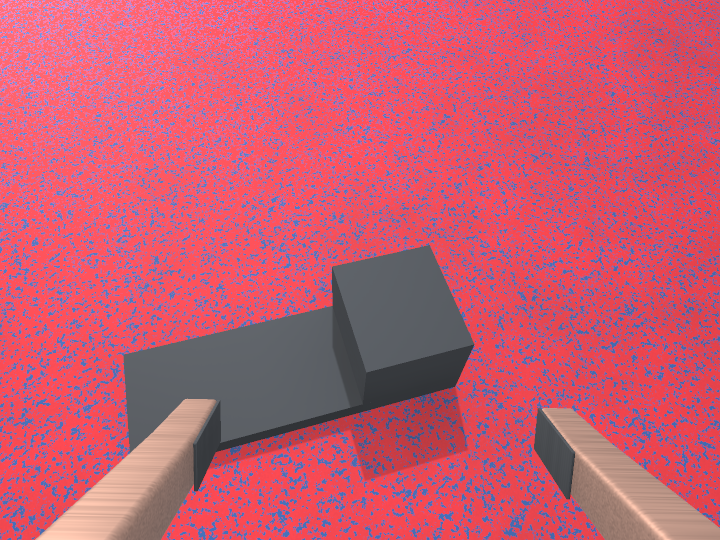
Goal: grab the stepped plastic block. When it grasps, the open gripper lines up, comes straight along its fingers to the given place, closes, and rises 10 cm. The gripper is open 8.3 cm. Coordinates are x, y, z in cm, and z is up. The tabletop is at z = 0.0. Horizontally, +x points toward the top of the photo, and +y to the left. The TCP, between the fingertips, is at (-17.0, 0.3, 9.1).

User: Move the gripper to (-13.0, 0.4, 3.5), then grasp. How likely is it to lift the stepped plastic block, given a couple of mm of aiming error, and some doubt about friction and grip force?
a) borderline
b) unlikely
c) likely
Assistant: b

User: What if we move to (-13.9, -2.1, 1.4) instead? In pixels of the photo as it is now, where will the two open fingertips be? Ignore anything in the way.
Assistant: (323, 411) and (525, 416)

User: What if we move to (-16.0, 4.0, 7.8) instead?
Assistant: (104, 398) and (392, 405)
